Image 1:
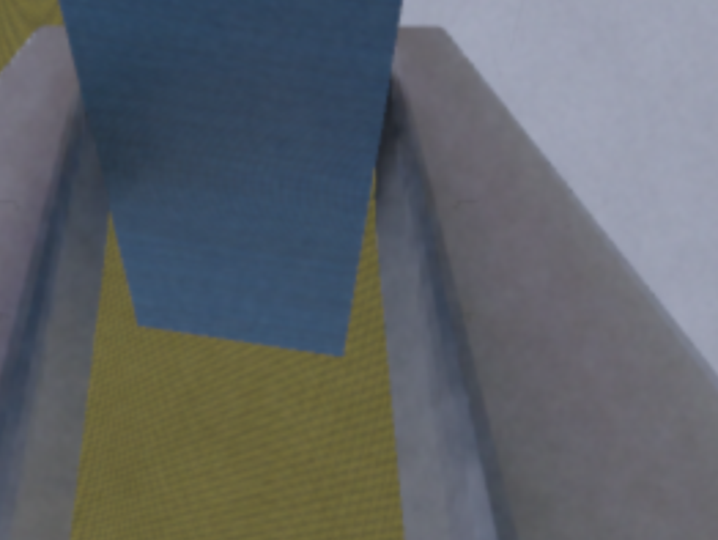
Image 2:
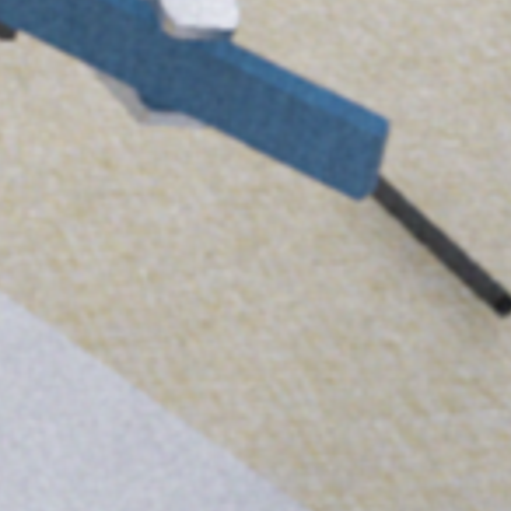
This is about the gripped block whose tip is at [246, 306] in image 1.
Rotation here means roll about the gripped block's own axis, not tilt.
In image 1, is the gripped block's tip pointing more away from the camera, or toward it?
away
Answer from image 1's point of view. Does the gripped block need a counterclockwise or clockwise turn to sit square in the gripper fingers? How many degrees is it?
counterclockwise, 9°
